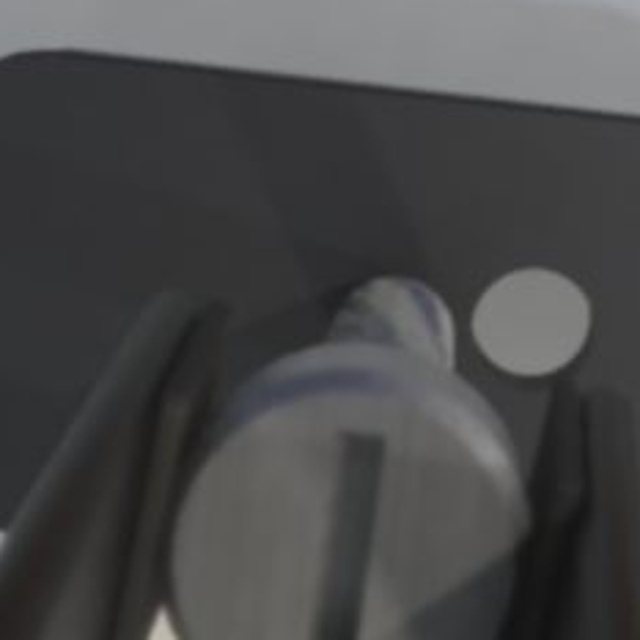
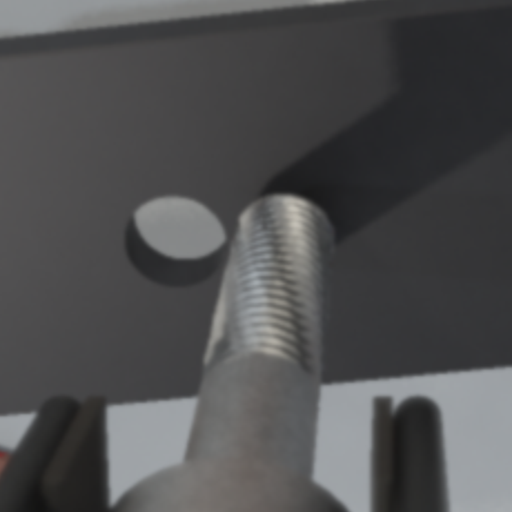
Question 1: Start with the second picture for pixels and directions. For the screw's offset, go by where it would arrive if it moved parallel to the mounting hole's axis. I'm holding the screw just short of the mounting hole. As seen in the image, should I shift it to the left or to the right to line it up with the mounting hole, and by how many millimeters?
To the left, 13 mm
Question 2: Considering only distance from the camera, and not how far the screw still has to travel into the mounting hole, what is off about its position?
It is too close to the camera
